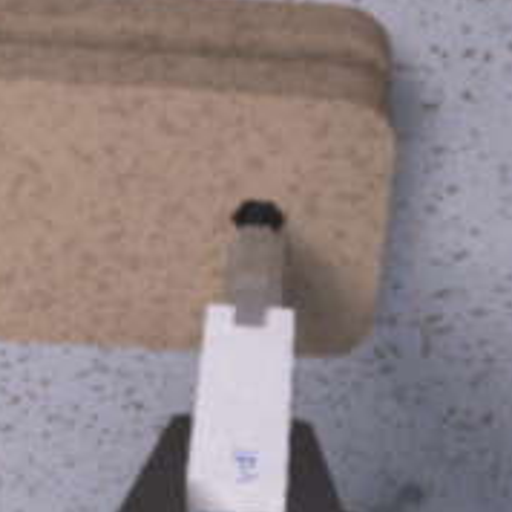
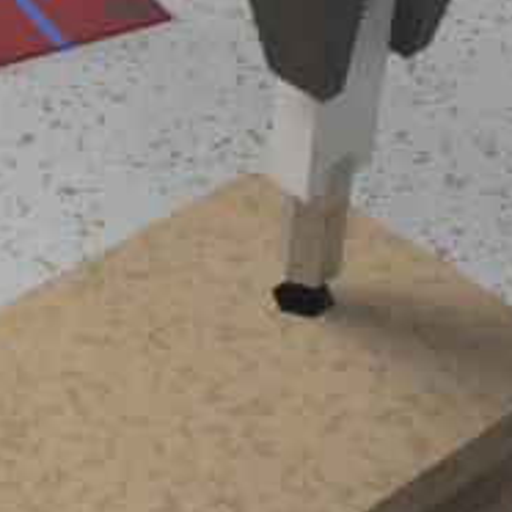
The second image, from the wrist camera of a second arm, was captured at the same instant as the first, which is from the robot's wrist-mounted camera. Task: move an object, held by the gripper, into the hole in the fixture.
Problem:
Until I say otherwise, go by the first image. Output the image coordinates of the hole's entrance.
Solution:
(258, 219)
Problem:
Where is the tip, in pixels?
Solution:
(256, 242)
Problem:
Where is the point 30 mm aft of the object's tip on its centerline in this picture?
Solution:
(239, 452)
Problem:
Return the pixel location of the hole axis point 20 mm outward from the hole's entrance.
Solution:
(248, 345)
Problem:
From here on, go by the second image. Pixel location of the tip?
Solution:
(307, 268)
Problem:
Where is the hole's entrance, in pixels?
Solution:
(303, 297)
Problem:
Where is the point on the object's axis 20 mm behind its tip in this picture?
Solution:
(326, 109)
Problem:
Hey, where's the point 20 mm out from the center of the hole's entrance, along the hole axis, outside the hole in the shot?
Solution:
(322, 142)
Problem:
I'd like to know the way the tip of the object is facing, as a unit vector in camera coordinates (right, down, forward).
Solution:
[0.05, 0.79, 0.61]
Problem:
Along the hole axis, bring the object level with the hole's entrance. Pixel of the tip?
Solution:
(304, 297)
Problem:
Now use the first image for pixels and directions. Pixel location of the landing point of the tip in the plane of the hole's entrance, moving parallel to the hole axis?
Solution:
(258, 219)
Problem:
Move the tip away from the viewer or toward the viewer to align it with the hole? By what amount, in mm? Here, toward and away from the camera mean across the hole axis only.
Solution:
Toward, 0.1 mm
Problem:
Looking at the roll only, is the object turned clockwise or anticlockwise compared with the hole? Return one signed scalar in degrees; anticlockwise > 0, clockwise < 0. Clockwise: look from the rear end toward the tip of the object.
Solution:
0.0
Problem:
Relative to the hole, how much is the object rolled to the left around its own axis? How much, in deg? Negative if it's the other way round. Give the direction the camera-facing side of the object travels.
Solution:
0.0
